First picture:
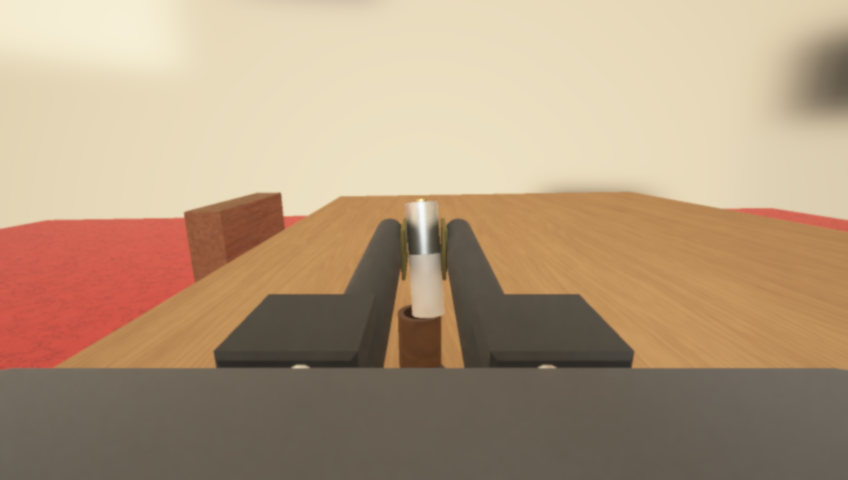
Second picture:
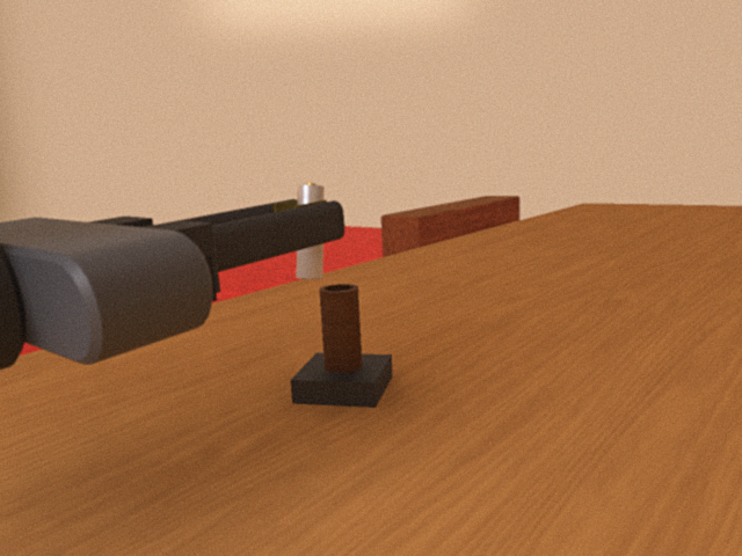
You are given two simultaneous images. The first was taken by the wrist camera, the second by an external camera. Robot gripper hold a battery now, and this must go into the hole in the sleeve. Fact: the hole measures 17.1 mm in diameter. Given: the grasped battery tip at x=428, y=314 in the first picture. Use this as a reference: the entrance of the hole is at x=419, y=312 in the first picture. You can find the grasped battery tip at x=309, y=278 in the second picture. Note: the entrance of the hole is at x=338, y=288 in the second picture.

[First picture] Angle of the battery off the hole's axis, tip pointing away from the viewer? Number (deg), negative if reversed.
-9.7
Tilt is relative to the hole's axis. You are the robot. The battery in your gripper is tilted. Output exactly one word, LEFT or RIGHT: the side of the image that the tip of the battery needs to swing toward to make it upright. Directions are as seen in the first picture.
LEFT
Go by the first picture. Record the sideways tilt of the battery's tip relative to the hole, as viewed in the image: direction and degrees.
Right, 2.9°
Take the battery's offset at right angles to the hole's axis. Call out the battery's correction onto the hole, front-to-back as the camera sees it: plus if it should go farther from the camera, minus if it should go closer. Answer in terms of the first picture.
+27.9 mm
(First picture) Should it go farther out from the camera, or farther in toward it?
Farther out from the camera, 27.9 mm.
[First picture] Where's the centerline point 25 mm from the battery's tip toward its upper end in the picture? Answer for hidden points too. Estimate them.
x=424, y=258
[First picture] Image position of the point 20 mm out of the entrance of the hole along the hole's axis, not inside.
x=418, y=275
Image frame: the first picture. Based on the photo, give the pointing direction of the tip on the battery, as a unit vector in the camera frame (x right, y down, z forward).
[0.06, 1.00, 0.06]
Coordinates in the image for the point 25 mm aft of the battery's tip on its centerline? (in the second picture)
x=310, y=232
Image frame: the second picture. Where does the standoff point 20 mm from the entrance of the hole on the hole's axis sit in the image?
x=336, y=254
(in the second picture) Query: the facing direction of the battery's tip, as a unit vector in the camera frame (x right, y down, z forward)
[-0.02, 1.00, 0.05]
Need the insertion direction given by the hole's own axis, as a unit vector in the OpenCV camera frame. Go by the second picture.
[0.05, 0.98, 0.21]
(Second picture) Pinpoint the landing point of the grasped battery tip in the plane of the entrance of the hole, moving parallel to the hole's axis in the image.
x=311, y=298
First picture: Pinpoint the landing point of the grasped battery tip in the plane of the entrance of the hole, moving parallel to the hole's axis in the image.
x=428, y=337
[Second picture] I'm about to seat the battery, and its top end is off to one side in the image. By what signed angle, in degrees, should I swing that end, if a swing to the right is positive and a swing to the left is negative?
-4.6°
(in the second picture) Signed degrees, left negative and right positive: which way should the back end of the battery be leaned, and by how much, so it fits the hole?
-4.6°
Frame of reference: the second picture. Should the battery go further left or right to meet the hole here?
right
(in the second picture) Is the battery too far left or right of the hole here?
left
